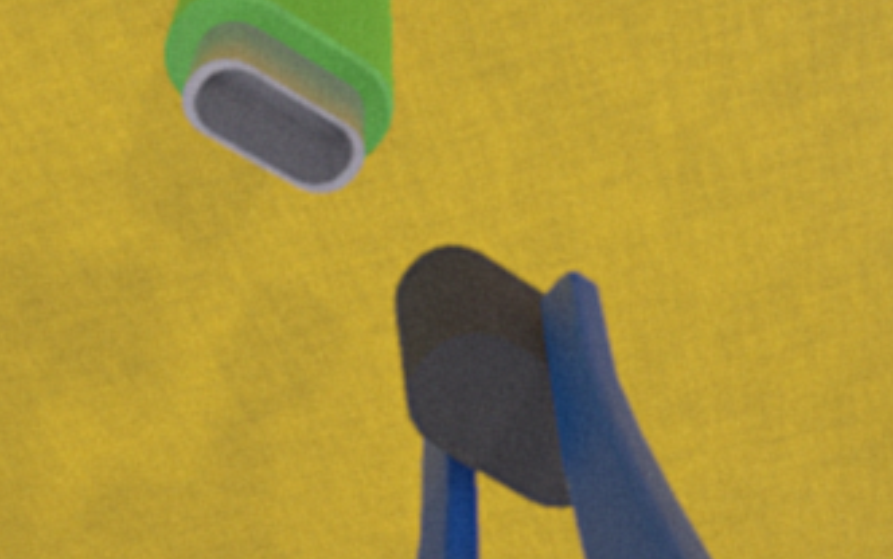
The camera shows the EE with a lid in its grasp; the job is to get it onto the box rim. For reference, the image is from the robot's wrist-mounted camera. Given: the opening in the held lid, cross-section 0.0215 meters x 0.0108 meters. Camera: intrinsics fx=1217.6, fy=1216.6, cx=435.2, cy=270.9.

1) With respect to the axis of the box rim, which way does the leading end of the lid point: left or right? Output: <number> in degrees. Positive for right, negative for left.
-2

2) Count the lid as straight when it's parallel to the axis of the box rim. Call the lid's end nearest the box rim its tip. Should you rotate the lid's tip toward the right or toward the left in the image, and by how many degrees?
Toward the right, 2°

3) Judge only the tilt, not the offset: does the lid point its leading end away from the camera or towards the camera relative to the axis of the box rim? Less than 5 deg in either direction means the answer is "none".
away

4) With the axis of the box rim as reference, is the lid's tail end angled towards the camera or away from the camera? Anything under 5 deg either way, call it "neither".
towards

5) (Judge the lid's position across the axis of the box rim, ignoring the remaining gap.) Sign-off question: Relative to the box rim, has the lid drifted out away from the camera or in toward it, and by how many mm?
Out away from the camera, 23.5 mm

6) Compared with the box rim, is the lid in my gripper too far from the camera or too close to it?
It's too far from the camera.
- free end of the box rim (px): [275, 128]
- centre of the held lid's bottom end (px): [489, 321]
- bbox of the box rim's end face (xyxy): [184, 59, 363, 192]
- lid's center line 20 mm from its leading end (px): [513, 402]
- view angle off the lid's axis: 25 deg
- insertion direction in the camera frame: [-0.04, -0.60, 0.80]
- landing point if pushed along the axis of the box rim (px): [487, 301]
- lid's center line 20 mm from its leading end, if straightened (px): [503, 446]
